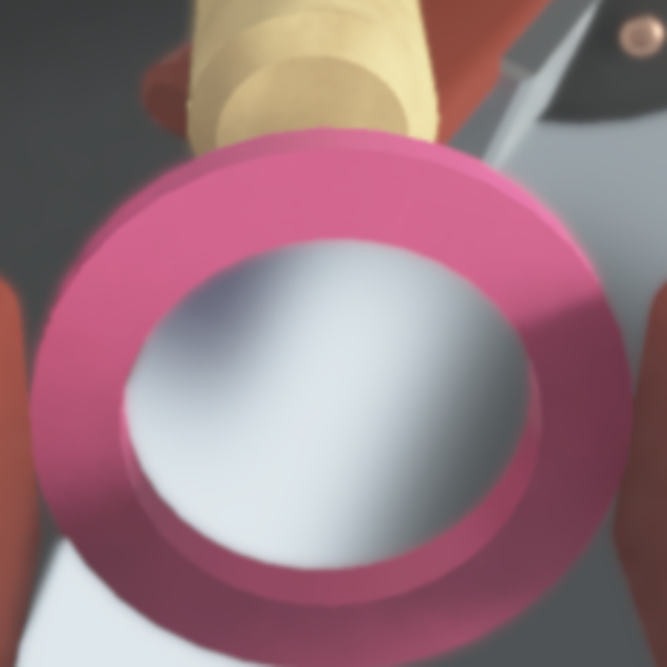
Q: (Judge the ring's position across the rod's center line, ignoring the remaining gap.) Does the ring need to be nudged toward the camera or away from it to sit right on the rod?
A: Toward it

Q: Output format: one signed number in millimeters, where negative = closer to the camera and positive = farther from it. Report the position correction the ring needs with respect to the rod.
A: -14

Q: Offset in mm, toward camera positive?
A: -14 mm

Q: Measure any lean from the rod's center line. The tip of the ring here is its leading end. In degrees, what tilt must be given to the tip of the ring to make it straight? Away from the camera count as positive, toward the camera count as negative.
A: -13°

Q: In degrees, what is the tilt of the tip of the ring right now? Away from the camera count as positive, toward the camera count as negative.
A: +13°

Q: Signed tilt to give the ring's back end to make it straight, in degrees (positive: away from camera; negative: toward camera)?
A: +13°
